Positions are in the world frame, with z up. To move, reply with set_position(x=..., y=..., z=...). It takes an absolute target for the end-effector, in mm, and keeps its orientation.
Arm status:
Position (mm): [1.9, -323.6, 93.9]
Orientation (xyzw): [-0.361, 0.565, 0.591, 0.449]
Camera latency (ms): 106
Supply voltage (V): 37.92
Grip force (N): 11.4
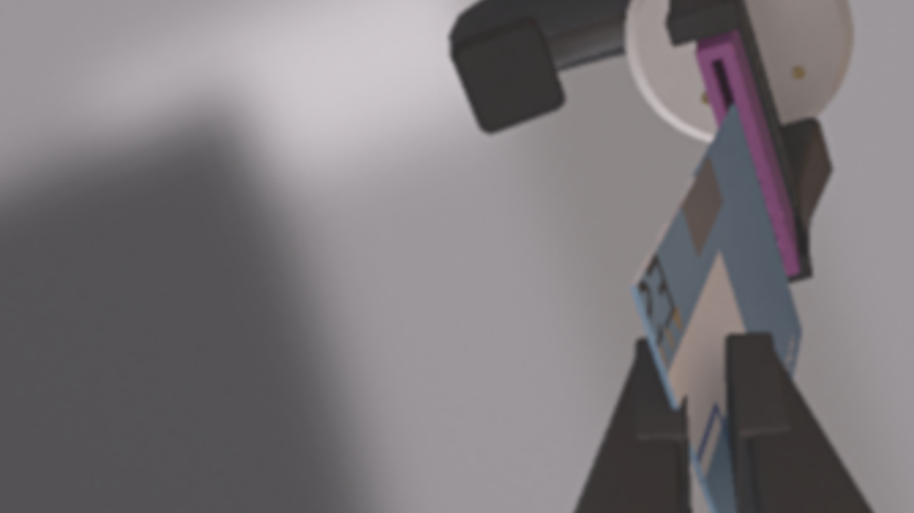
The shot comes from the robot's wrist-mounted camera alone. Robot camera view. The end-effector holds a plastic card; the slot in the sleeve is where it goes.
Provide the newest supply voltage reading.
37.92 V
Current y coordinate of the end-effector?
-323.6 mm
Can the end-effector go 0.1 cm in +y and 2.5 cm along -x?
set_position(x=-23.1, y=-322.6, z=93.9)
